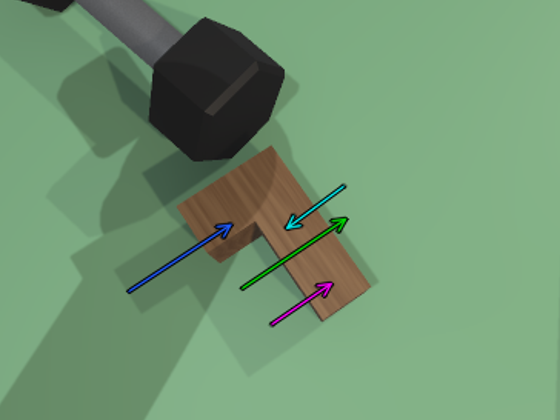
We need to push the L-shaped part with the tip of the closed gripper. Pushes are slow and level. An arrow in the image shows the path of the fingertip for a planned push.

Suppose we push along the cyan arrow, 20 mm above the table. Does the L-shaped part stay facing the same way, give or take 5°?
Yes.
